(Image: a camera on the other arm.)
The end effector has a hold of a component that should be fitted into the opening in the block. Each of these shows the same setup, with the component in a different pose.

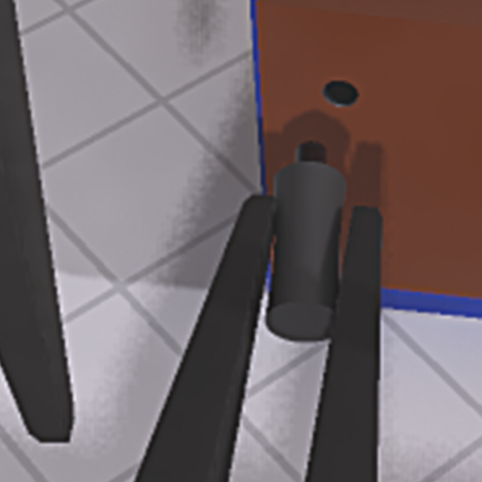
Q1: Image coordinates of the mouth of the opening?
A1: [340, 93]

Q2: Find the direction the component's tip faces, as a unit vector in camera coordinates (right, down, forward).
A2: [0.00, -0.87, 0.50]

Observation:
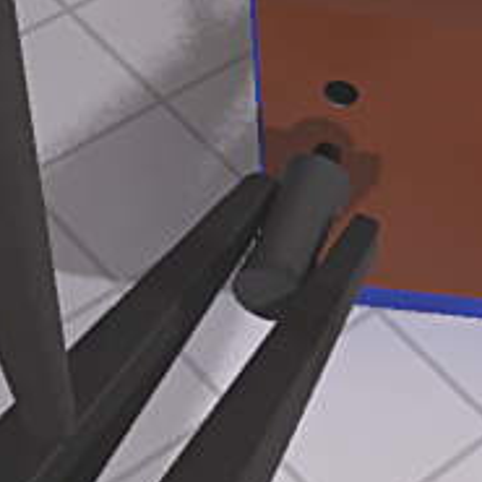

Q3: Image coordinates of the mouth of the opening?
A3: [340, 93]

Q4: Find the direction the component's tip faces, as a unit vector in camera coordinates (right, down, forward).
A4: [0.23, -0.76, 0.61]

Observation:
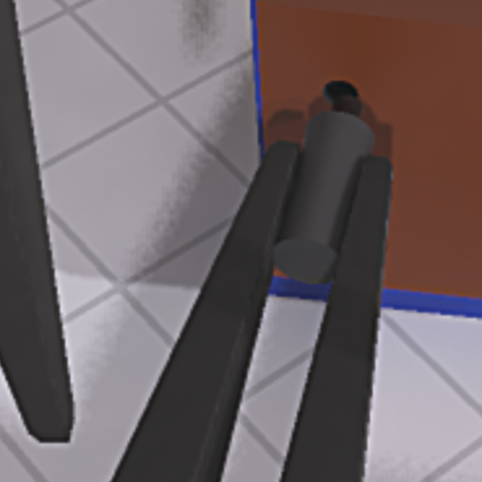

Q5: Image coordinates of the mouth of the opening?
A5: [340, 93]

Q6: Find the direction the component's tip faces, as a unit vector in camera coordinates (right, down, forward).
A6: [0.16, -0.84, 0.52]
